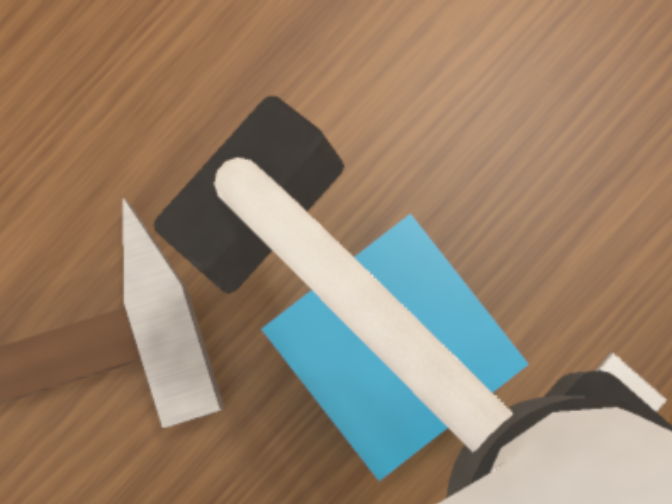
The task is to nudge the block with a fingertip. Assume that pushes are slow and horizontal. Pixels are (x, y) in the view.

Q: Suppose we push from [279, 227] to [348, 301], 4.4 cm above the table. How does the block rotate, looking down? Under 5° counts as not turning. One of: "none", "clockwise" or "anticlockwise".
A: none
